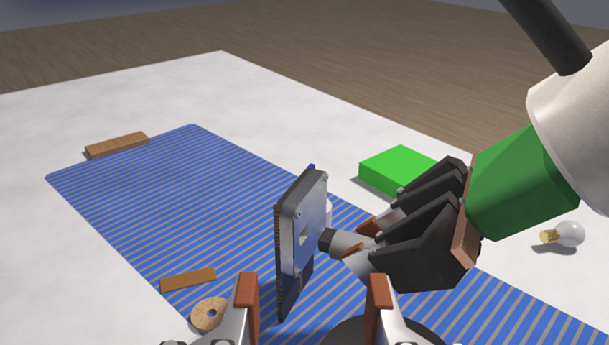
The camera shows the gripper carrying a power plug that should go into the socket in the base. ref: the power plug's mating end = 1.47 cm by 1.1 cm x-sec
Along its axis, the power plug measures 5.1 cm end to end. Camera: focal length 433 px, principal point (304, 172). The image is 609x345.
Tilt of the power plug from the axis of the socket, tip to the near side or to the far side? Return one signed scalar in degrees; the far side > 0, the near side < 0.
0
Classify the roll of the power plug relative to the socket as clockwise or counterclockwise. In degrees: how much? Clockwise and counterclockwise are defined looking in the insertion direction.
0°
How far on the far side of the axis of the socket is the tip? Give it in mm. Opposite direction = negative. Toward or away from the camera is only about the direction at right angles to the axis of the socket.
0.0
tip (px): (321, 239)
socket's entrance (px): (304, 234)
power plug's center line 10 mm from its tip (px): (336, 243)
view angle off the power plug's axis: 74°
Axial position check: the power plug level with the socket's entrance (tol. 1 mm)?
no
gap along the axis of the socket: 13.0 mm
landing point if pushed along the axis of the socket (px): (304, 234)
